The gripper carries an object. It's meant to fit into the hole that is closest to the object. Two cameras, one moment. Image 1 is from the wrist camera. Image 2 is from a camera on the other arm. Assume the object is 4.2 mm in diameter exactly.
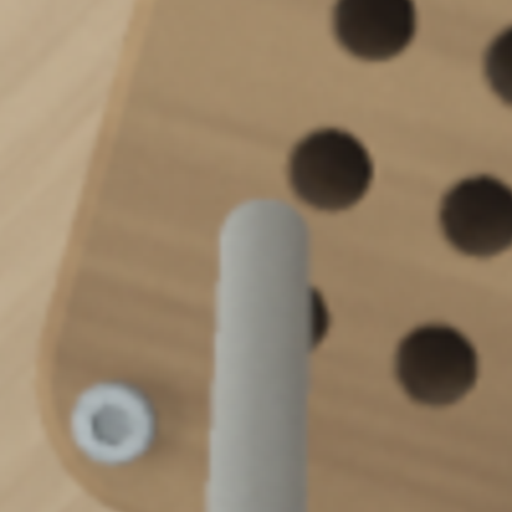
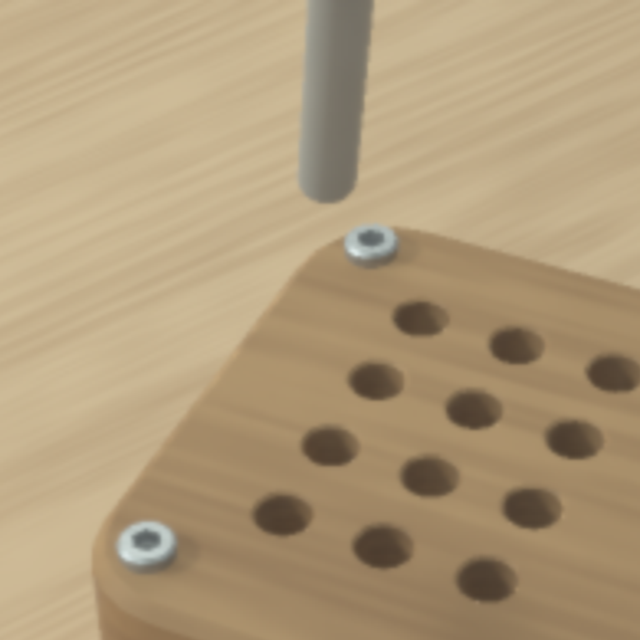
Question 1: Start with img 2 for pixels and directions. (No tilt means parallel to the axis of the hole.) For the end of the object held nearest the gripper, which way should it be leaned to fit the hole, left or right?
left

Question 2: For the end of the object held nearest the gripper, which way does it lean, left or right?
right

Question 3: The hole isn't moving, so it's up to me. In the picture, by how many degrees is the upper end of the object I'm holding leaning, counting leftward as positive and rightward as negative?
-3°

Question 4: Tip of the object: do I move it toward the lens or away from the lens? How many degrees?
Toward the lens, 21°

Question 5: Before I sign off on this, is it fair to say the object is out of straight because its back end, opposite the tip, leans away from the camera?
No

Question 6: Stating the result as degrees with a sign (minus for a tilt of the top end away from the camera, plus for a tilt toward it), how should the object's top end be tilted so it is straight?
-21°
